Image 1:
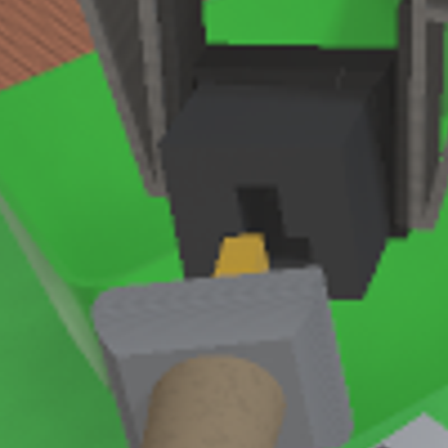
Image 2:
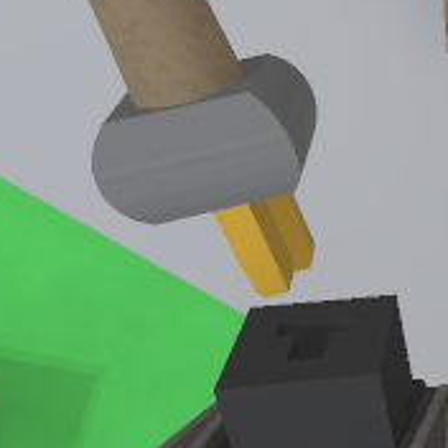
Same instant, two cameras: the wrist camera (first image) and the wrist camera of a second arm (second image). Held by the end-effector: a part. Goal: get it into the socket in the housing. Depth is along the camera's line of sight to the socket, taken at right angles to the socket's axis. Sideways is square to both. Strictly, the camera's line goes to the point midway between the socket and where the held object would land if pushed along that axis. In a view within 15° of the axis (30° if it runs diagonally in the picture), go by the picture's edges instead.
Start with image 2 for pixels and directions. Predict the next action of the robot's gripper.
Tilt the part's back end 9° right, pivoting on its tip. Roll it 3° clockwise, as seen from its back end. Shift the part 2 mm right. Then guide it straight in.
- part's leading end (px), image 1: [253, 264]
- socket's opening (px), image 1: [262, 224]
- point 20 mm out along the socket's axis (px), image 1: [208, 323]
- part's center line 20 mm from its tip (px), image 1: [228, 366]
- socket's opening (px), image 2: [311, 338]
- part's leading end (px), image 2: [281, 280]
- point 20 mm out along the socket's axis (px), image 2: [278, 204]
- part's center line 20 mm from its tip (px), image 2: [215, 140]
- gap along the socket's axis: 10 mm
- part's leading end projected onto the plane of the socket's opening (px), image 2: [297, 343]
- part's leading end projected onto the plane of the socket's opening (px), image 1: [277, 219]
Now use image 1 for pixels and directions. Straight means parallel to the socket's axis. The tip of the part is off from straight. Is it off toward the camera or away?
away
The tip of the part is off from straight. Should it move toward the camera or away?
toward
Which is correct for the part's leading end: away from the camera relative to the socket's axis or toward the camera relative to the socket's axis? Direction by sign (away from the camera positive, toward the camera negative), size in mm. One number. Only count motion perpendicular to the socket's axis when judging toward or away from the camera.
-1
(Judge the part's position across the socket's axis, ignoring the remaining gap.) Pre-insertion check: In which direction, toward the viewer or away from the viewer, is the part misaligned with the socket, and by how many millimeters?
Toward the viewer, 1 mm
